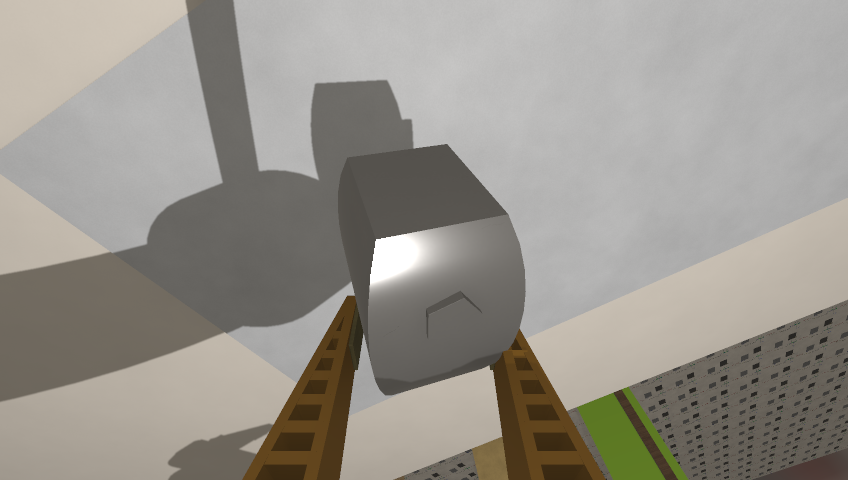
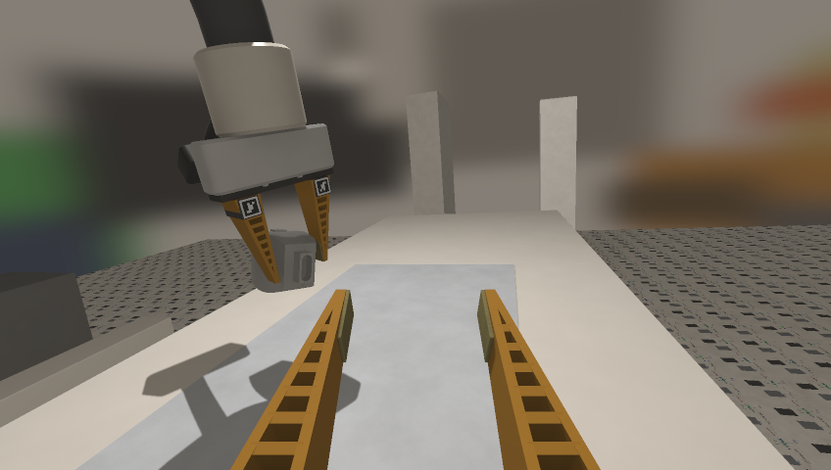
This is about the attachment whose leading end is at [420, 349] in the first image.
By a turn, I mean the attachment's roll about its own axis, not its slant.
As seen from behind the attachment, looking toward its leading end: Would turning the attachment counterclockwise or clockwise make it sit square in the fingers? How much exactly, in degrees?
Clockwise, 18 degrees
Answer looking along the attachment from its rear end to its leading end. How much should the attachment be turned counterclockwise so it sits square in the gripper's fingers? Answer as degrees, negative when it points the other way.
-18
